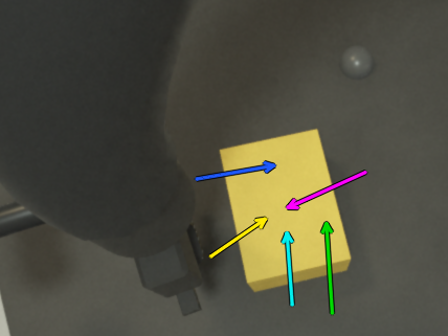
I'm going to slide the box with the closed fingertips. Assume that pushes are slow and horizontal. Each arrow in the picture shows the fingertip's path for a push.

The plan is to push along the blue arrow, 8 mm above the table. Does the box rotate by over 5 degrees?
Yes.
